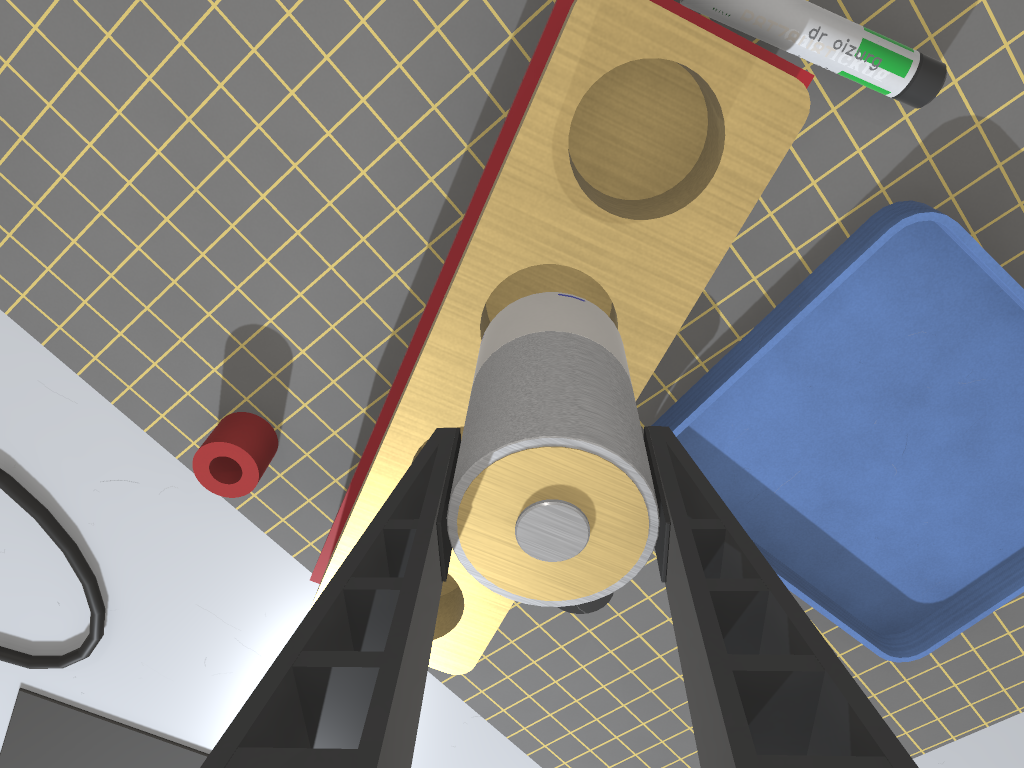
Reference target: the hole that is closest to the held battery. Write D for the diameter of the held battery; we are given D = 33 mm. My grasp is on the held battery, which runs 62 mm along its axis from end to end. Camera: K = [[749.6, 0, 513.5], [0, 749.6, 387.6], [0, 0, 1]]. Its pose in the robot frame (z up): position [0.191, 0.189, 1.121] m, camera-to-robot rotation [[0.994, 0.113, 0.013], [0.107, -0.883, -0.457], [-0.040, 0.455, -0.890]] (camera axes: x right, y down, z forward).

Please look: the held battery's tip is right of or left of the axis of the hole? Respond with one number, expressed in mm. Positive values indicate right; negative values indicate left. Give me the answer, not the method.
0.6

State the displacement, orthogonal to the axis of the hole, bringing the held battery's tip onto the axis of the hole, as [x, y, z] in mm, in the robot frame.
[-0.3, -2.0, 0.0]

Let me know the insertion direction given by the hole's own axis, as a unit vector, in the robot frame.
[0.00, 0.00, -1.00]

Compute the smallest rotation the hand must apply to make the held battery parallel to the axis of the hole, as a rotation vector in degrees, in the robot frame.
[0, 0, 0]

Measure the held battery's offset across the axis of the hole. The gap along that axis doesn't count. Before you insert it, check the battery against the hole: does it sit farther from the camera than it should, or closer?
Closer

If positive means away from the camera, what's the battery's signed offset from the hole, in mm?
-1.9 mm

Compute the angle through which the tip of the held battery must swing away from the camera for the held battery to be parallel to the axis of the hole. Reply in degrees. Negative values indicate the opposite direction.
0

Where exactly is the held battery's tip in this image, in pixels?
[551, 360]

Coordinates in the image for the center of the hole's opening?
[548, 330]

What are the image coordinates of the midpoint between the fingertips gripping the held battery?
[551, 453]

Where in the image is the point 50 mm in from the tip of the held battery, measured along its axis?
[552, 487]

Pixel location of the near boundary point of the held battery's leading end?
[551, 291]

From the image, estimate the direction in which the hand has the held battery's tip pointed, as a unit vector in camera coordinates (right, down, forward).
[0.04, -0.46, 0.89]

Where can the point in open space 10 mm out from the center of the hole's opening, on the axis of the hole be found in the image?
[548, 346]

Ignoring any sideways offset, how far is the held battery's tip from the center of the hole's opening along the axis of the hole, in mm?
21.9 mm

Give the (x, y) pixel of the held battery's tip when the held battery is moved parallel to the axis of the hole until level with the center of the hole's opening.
[551, 323]

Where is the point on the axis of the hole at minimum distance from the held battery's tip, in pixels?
[548, 367]
